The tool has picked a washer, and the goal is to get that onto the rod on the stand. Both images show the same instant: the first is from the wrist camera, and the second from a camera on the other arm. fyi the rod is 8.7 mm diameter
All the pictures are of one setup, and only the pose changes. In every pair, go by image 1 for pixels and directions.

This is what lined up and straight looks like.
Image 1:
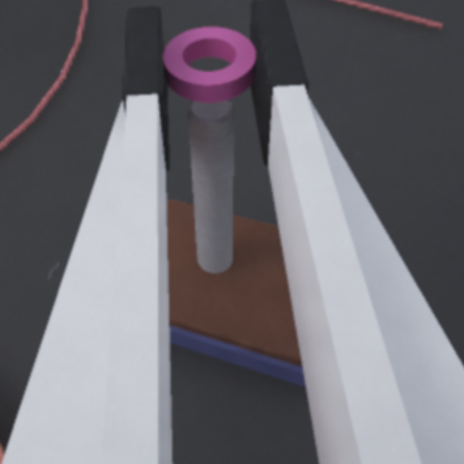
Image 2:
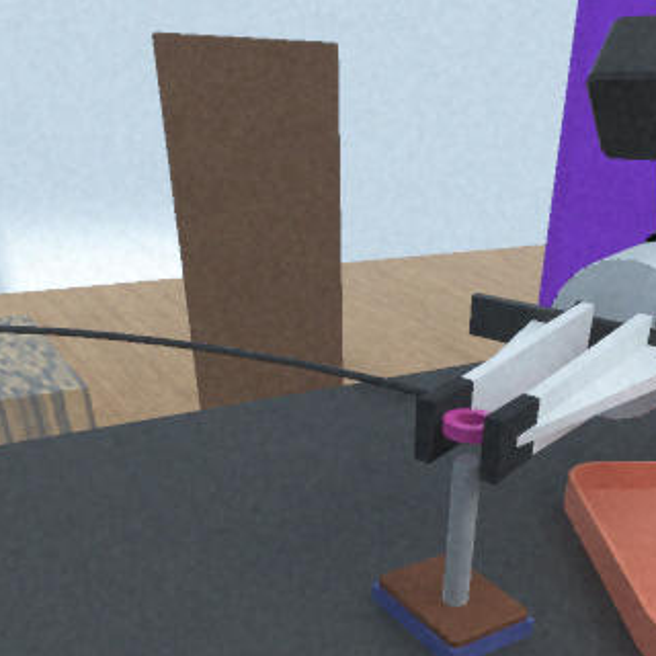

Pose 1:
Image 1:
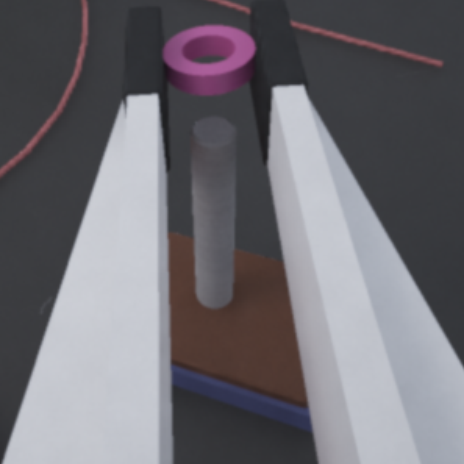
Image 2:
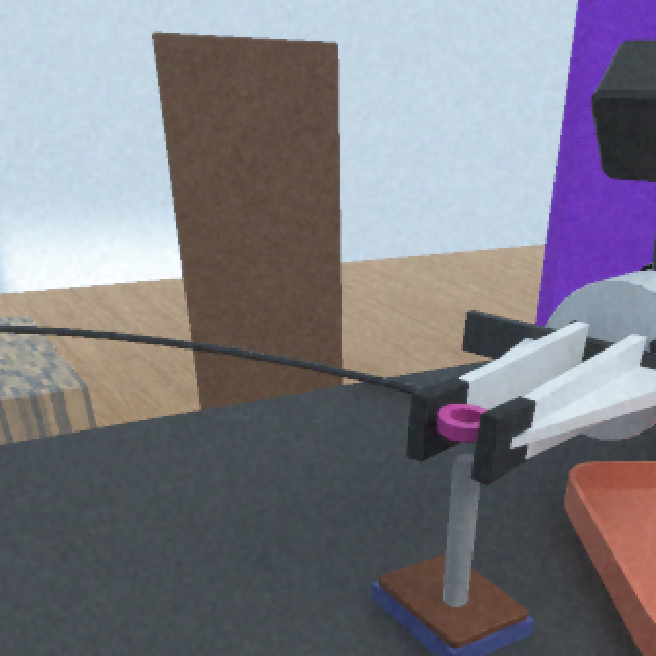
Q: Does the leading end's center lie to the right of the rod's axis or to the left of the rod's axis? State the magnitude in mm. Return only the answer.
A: 0.5 mm left
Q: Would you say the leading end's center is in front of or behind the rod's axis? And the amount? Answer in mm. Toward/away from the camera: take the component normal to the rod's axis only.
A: 4.2 mm behind
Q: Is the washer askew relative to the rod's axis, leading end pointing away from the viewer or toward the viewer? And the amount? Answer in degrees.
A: 1° toward
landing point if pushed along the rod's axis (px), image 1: (210, 115)
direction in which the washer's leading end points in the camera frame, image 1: [0.10, 0.79, 0.60]

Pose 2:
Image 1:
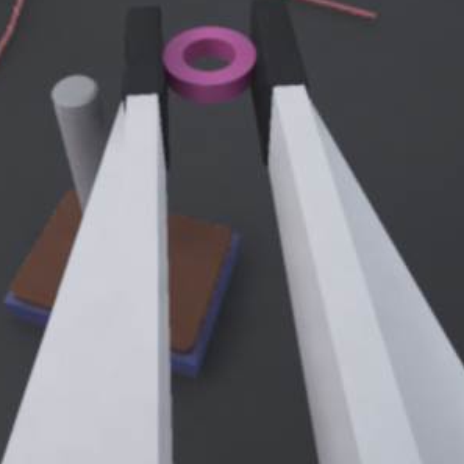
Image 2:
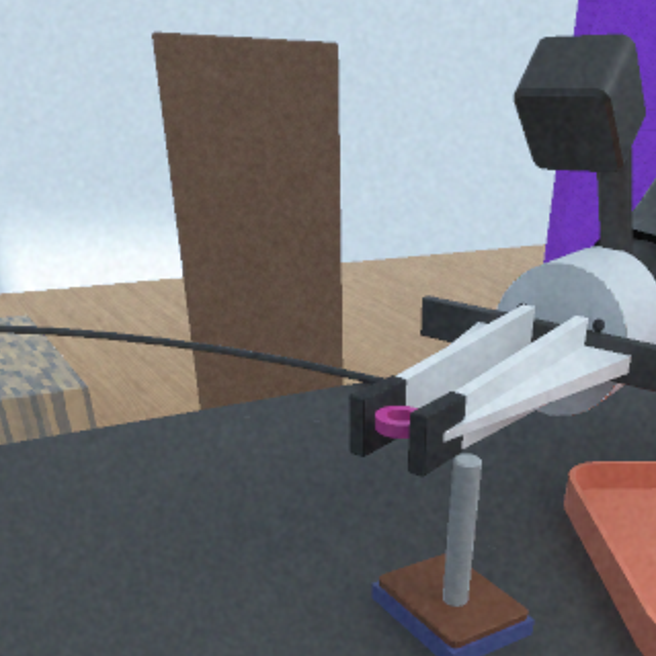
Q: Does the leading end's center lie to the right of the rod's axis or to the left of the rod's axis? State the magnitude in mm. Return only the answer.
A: 25.1 mm right
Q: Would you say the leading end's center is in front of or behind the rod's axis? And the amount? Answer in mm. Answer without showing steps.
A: 3.6 mm in front
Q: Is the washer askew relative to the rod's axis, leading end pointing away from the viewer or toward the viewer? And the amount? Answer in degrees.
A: 0°
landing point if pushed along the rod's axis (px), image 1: (210, 84)
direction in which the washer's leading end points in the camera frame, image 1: [0.06, 0.73, 0.68]

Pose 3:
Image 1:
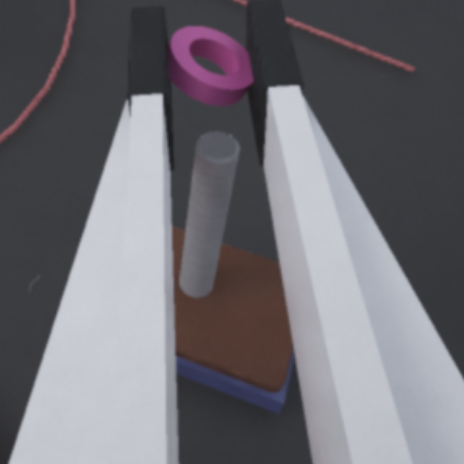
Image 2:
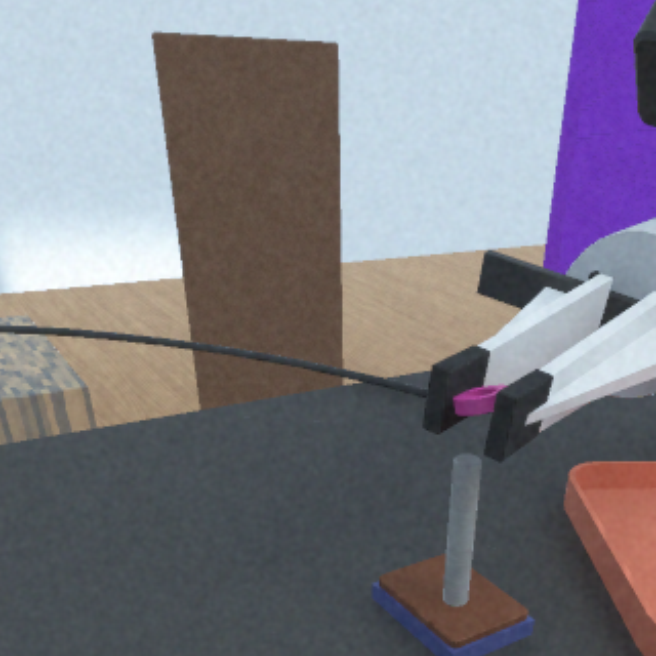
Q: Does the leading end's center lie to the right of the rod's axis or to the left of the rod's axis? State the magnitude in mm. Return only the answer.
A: 4.5 mm left
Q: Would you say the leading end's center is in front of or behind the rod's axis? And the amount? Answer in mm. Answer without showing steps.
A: 0.5 mm behind
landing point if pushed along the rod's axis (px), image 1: (196, 139)
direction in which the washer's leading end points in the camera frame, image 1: [-0.35, 0.68, 0.64]

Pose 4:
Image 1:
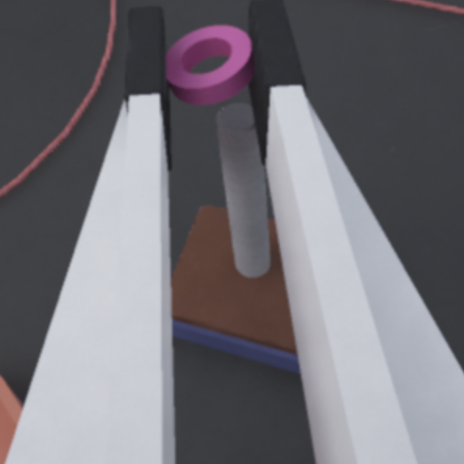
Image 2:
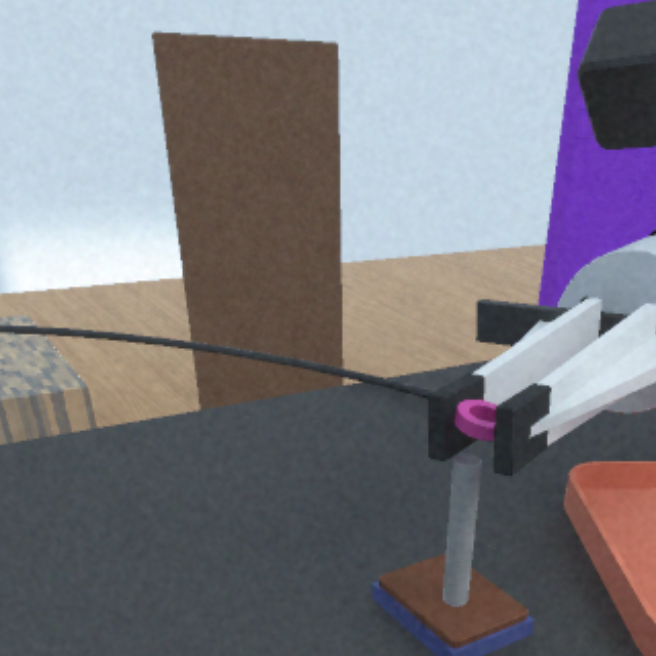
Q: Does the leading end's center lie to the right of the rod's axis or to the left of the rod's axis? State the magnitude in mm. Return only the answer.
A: 3.7 mm left
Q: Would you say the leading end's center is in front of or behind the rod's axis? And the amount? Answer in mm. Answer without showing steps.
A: 0.4 mm behind
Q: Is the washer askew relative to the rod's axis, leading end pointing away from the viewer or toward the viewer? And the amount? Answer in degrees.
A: 0°
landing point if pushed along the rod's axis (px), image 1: (218, 116)
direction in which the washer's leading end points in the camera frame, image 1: [0.32, 0.68, 0.66]

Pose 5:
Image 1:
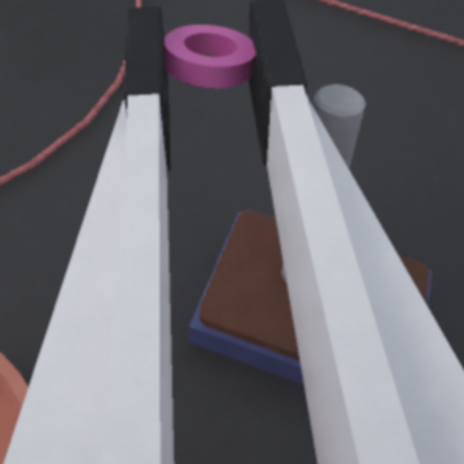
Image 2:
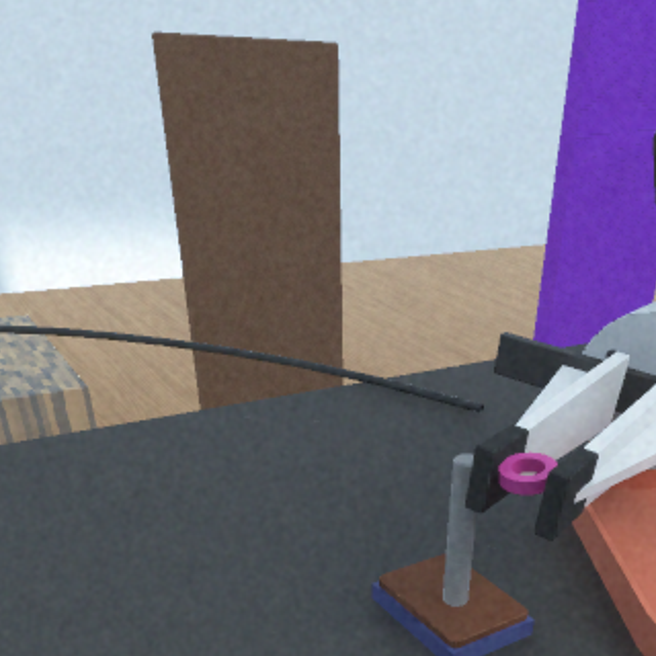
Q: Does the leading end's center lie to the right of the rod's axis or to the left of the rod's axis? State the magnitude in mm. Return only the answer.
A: 23.7 mm left
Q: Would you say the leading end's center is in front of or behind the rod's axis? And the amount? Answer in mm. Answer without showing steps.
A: 1.5 mm behind
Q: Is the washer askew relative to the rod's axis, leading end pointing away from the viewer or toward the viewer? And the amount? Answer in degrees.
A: 8° toward
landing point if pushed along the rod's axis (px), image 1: (207, 76)
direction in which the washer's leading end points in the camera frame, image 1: [-0.08, 0.85, 0.52]
